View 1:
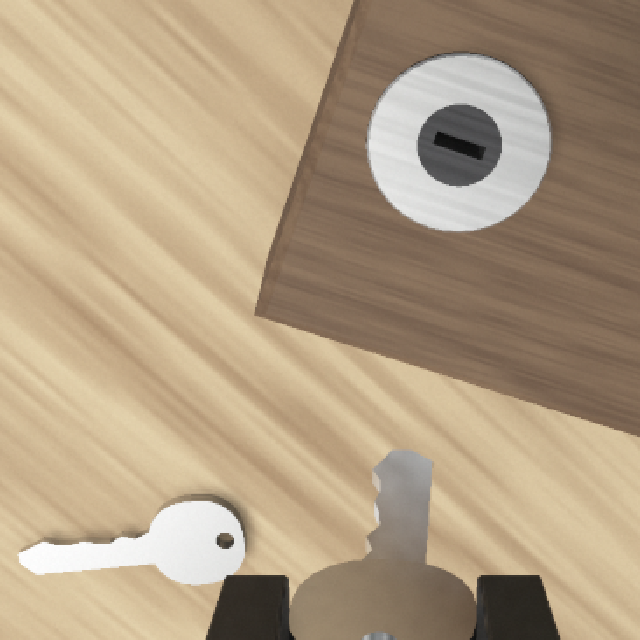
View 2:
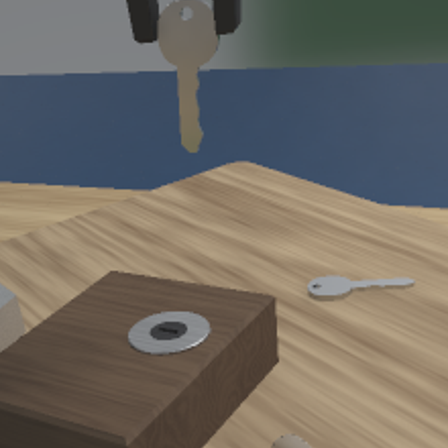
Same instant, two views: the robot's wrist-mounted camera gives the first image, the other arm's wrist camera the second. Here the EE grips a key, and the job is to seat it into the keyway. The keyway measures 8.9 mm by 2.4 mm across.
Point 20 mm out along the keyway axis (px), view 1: (466, 180)
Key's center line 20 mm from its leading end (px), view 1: (393, 532)

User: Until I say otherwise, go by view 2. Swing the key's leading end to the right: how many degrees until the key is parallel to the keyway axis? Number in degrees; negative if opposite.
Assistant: 3
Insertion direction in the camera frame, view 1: [0.00, -0.32, 0.95]
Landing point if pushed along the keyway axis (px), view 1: (397, 295)

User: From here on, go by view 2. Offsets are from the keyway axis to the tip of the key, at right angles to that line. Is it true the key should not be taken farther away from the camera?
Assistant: Yes

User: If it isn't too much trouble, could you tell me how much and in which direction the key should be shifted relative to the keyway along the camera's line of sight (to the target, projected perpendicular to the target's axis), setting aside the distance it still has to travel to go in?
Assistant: 23.6 mm toward the camera
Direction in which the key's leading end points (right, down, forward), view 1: [0.07, -0.30, 0.95]
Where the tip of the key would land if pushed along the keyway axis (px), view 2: (209, 296)
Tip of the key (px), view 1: (401, 456)
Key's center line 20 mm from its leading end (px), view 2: (191, 92)
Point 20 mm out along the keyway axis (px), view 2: (161, 282)
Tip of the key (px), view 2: (193, 151)

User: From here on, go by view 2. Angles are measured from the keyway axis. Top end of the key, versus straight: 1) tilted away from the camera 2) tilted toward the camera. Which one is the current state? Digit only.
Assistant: 2

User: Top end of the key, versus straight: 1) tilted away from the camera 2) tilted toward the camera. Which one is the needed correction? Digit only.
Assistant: 1

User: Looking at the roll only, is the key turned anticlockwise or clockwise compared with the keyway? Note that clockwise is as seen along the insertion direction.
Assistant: Anticlockwise
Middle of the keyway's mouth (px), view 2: (168, 330)
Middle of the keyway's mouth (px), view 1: (459, 145)
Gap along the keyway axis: 58.0 mm
